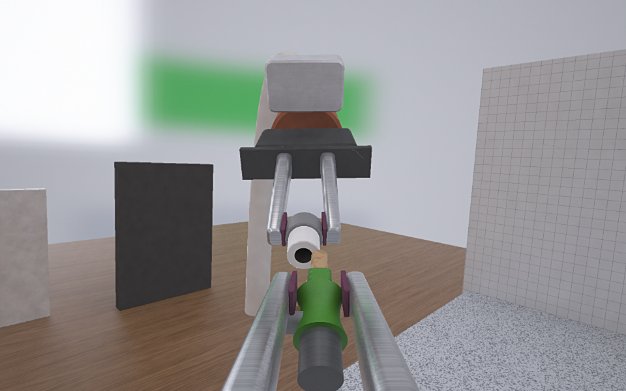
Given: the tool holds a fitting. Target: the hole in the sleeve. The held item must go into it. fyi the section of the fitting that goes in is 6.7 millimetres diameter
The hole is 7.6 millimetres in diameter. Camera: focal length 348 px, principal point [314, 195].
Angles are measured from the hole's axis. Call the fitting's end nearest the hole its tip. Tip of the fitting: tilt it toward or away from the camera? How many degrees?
Away, 5°
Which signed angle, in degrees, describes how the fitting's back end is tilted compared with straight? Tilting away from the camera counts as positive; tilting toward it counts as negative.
+5°
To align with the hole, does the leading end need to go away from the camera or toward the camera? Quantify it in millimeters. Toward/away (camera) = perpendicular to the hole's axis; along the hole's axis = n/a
away, 2.0 mm
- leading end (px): [319, 255]
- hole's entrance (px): [303, 255]
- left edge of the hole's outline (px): [294, 255]
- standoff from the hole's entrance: 3.2 mm
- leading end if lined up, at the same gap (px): [303, 260]
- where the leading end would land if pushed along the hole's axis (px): [319, 251]
